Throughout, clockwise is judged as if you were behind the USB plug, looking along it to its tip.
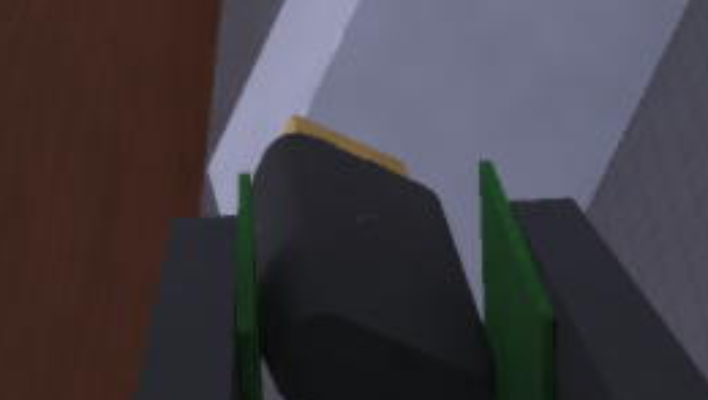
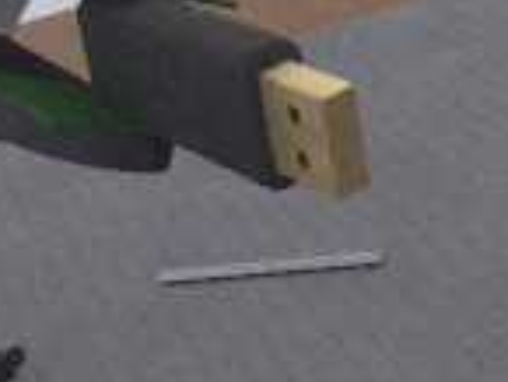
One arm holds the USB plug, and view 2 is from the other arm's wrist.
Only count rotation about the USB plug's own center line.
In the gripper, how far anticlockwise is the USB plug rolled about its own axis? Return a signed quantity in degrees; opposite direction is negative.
-28
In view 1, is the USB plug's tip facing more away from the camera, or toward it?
away
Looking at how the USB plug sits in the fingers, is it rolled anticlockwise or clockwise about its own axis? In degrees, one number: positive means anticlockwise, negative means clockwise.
-28
